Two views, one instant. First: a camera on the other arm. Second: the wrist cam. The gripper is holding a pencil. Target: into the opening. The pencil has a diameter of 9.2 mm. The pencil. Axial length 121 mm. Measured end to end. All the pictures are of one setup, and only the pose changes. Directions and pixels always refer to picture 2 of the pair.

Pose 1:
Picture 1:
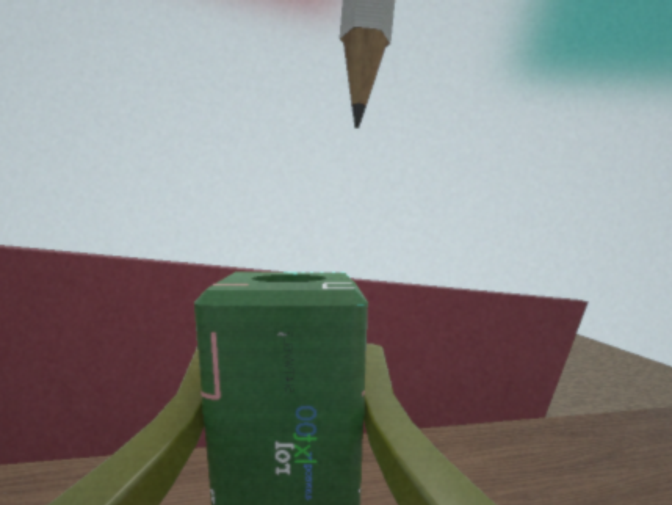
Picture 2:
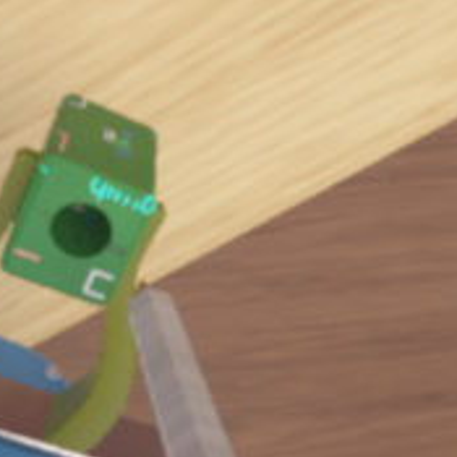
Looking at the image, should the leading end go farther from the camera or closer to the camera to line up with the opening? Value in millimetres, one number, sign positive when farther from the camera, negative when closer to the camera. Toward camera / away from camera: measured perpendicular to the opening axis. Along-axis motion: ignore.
3
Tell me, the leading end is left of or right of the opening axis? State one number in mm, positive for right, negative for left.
14
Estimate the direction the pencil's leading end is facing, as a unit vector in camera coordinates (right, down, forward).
[-0.27, -0.37, 0.89]

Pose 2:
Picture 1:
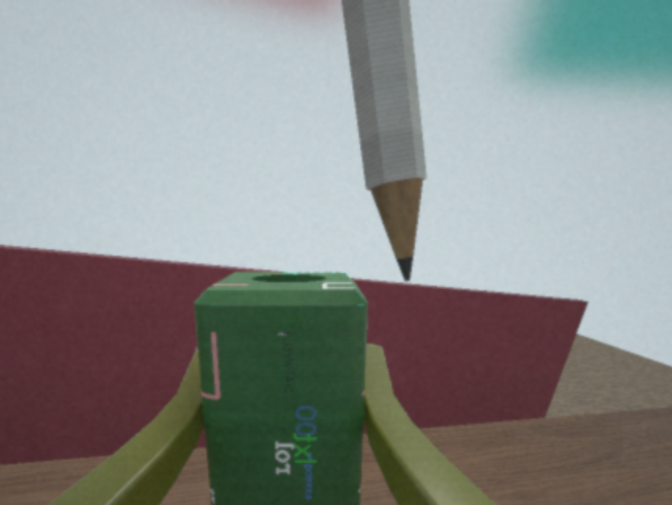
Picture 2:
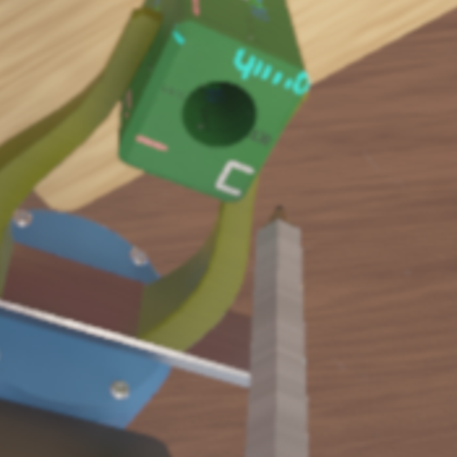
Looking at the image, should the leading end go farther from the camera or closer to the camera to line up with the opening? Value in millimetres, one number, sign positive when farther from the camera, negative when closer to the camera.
-22
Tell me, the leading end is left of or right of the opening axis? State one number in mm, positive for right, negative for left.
9
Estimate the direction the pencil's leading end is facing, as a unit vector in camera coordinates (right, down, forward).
[-0.01, -0.52, 0.85]

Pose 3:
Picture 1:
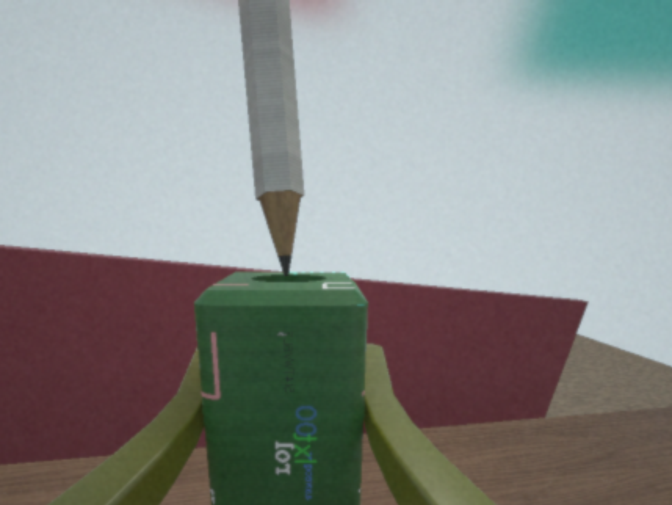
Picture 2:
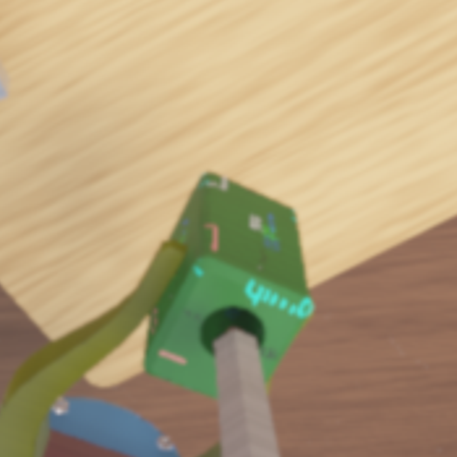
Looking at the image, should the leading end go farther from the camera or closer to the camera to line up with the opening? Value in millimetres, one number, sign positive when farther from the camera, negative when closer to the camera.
2
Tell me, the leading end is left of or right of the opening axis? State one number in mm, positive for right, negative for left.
0
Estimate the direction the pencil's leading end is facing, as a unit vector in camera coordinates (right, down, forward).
[-0.11, -0.27, 0.96]

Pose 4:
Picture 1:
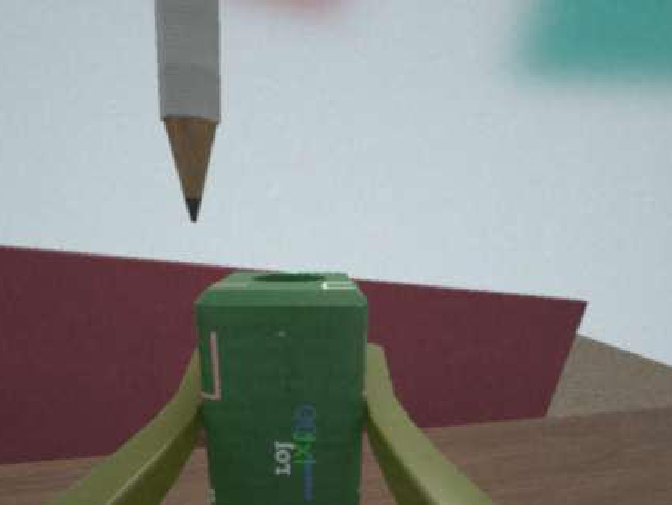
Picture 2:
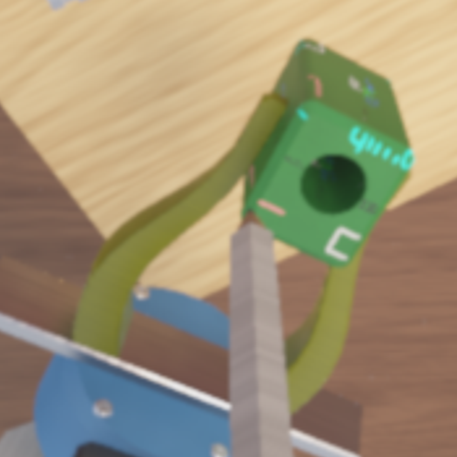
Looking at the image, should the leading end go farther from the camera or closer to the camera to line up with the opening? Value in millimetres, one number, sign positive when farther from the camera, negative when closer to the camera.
-1
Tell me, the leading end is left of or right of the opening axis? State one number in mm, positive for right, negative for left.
-17
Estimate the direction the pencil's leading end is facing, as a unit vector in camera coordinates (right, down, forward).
[-0.06, -0.51, 0.86]

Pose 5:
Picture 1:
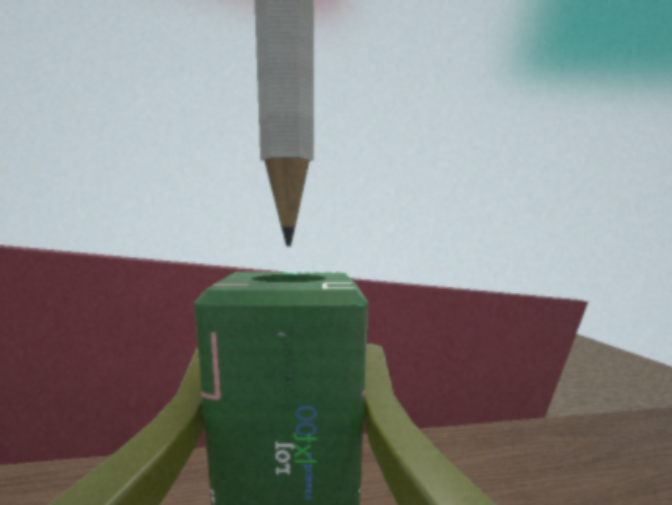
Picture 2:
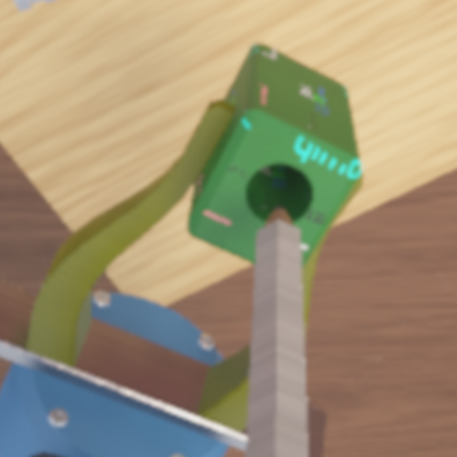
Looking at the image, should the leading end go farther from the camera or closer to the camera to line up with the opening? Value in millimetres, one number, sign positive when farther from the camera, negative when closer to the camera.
0
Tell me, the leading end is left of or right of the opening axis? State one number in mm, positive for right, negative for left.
0
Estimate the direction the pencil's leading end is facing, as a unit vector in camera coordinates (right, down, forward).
[-0.01, -0.52, 0.85]
